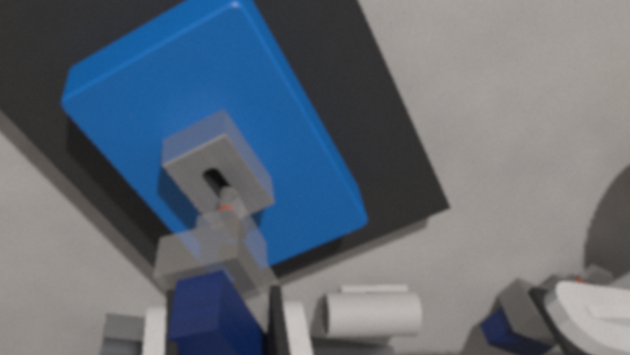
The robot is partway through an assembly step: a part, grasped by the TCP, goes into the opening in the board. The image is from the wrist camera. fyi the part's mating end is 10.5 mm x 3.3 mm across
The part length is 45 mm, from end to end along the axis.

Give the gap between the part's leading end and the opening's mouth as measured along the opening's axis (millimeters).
4 mm
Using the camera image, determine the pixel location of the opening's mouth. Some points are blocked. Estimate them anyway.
(220, 185)
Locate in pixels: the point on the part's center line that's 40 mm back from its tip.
(222, 346)
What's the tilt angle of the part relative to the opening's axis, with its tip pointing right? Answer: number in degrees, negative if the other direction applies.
6
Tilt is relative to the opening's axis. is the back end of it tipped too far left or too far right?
left
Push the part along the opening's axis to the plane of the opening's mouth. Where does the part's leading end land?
(233, 189)
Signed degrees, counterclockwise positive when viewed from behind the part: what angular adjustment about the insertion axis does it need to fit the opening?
+6
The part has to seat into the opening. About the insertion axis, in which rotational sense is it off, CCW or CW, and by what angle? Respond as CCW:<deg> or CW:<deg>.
CW:6
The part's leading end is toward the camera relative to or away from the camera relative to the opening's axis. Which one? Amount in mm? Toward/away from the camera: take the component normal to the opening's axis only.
away, 2 mm
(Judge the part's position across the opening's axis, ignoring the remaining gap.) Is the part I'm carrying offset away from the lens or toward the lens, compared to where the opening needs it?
It's offset away from the lens.
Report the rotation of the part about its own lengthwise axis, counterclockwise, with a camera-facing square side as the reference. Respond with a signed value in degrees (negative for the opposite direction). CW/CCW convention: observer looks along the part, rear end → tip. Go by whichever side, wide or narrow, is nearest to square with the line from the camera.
27
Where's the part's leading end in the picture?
(234, 202)
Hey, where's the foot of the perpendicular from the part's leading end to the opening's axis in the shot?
(220, 198)
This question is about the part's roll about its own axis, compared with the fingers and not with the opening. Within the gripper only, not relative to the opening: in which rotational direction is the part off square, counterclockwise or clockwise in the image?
Counterclockwise
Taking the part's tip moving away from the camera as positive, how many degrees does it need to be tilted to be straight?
3°
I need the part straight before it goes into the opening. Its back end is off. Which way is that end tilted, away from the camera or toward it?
Away from the camera.
